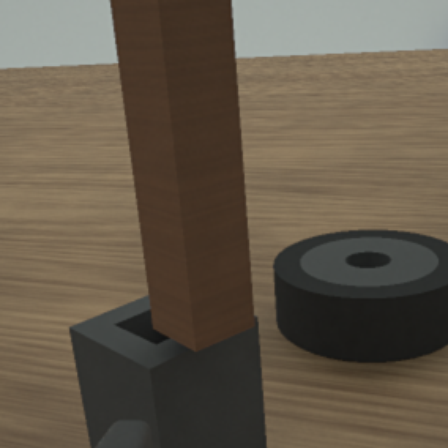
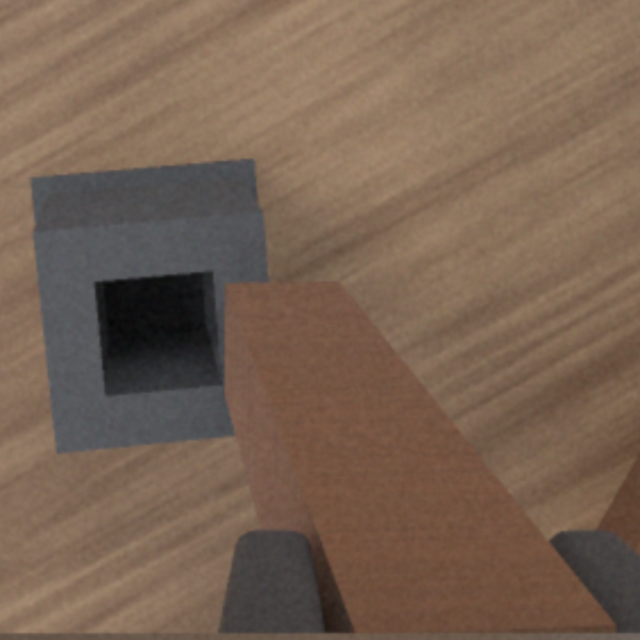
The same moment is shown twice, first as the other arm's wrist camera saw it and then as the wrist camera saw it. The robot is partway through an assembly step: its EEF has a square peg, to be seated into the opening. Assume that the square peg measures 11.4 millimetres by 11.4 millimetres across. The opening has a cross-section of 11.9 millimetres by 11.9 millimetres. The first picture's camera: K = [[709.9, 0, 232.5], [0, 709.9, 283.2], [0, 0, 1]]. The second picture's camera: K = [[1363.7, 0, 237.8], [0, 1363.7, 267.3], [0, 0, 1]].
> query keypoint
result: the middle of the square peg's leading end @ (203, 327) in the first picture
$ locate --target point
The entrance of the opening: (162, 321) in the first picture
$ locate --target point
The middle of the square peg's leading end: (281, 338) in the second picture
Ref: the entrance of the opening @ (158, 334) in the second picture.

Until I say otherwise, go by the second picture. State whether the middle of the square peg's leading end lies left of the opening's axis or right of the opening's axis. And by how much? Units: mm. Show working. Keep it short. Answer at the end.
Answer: Tip at (281, 338), opening at (158, 334)
Gap along the axis ≈ 3.0 mm
Pushed straight in, it lands at (278, 331)
Its miss has a component of 119.7 px right
Scale that way ≈ 9.88 px/mm
Offset = 119.7 / 9.88 = 12.1 mm
So: 12.1 mm right

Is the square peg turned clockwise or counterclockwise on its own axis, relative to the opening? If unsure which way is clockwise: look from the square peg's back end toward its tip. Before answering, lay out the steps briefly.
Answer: Across its tip, its midline runs from (224, 339) to (338, 337)
Matched to the opening, that would run from (225, 343) to (338, 333)
So it's rolled about 4° clockwise
So: clockwise
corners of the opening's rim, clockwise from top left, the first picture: (113, 324), (168, 301), (211, 319), (156, 344)
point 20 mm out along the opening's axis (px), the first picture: (148, 208)
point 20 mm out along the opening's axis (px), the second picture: (164, 387)
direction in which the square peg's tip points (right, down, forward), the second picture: [-0.08, -0.18, 0.98]
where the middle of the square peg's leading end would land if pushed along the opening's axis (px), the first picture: (205, 344)
